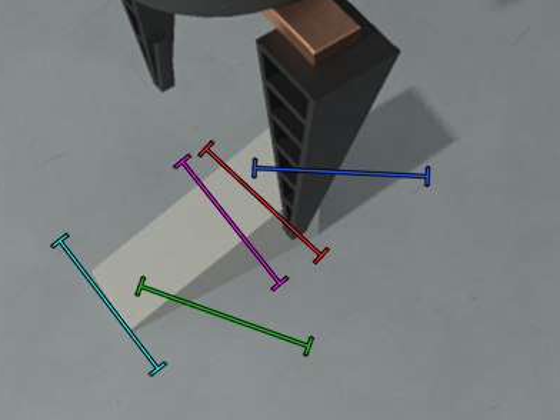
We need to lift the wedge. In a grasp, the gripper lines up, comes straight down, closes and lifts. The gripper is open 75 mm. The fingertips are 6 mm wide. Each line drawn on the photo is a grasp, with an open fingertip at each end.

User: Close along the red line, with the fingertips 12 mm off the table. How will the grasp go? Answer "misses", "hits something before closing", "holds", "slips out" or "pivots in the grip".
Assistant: holds
